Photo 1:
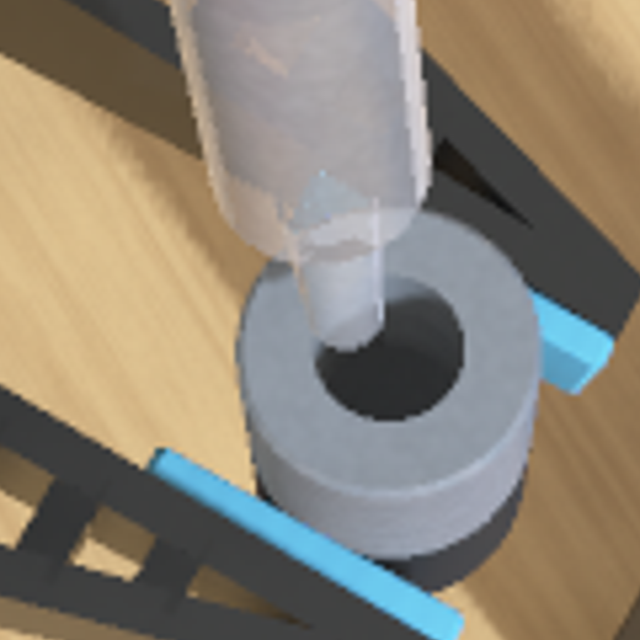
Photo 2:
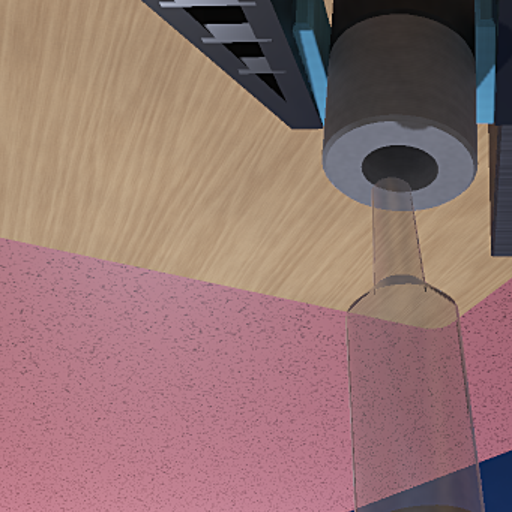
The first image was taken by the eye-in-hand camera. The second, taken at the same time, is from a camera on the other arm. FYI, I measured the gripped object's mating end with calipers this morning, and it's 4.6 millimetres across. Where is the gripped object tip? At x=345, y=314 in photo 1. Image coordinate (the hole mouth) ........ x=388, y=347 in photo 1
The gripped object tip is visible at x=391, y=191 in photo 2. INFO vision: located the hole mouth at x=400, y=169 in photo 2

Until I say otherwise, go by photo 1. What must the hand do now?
Swing the gripped object's tail end 3 degrees to the right and 9 degrees toward the viewer, pivoting on its tip. Move the gripped object 2 mm to the right. Then slide it straight in.
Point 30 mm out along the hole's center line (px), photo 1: x=386, y=131
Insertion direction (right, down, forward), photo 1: [0.01, 0.26, 0.96]
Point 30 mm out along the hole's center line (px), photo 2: x=392, y=456
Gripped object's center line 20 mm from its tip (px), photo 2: x=407, y=368
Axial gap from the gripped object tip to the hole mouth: 4 mm
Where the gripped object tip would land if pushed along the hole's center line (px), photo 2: x=392, y=156
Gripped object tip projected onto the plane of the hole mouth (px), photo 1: x=346, y=339
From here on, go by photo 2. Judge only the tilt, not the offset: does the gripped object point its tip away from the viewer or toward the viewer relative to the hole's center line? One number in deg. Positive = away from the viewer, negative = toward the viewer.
8
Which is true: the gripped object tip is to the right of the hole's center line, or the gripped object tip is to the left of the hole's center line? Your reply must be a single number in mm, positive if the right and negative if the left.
-1
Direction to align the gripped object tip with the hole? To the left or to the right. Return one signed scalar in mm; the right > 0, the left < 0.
1
